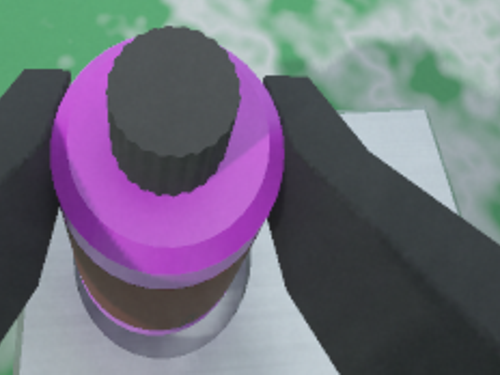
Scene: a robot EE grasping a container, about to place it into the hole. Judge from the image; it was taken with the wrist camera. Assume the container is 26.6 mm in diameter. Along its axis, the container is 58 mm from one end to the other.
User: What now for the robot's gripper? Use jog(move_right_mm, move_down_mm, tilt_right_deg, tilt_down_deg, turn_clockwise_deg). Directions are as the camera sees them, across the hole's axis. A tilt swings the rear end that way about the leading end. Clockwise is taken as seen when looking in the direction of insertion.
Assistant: jog(1.1, -0.1, 0, 0, 0)
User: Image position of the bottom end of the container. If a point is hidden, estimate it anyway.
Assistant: (157, 236)
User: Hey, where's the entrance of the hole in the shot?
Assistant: (163, 246)
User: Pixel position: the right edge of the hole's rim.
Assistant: (251, 248)
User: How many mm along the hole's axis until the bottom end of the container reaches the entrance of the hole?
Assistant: Unclear when looking along the axis: roughly 0 to 9 mm. A side view would settle it.
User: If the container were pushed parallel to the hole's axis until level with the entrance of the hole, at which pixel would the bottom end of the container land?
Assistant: (156, 247)
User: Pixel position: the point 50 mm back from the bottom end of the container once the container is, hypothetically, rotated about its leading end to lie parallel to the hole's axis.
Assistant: (169, 118)
